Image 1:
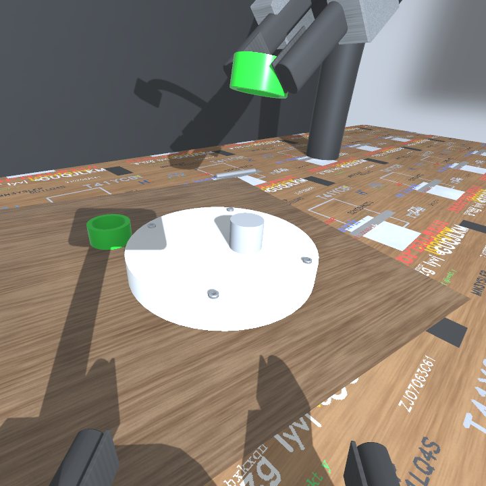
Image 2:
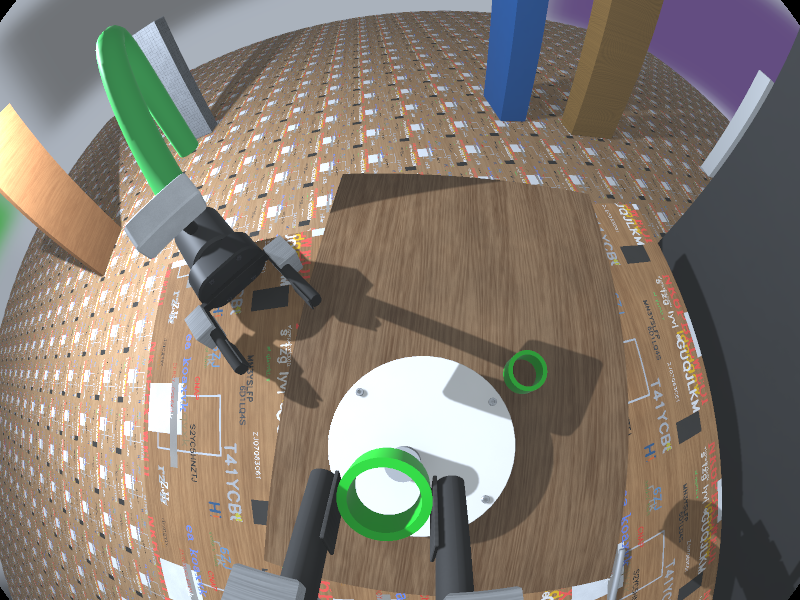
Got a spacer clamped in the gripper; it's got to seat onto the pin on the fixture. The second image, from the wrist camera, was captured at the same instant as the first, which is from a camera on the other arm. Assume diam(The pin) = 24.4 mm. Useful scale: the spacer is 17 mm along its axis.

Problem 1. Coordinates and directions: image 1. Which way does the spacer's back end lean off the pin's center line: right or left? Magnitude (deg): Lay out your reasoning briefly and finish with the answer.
Leading end at (258,93)
10 mm back along its center line: (261,73)
If it were straight, that would be at (259,73)
The difference has a component of 1.8 px right
At about 1.75 px/mm, that's 1.8 / 1.75 = 1.0 mm
Its back end leans asin(1.0 / 10) = 6° that way, so its leading end points left
Answer: 6° right
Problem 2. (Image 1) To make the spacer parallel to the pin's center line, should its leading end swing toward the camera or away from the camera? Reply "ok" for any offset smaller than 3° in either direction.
Away
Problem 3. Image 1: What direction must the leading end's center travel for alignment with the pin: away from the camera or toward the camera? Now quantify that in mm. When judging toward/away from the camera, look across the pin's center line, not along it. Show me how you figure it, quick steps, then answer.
Leading end at (258,93), pin at (247,219)
Gap along the axis ≈ 81.4 mm
Pushed straight on, it lands at (248,219)
Its miss has a component of 0.0 px toward the camera
Scale that way ≈ 0.58 px/mm
Offset = 0.0 / 0.58 = 0.0 mm
Answer: 0.0 mm
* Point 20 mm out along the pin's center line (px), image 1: (249,192)
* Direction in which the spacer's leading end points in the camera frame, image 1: [-0.16, 0.92, 0.36]
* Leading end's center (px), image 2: (387,486)
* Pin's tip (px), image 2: (402,464)
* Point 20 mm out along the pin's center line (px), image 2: (400,468)
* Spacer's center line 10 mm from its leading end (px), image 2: (385,494)
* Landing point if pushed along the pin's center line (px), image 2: (401,465)
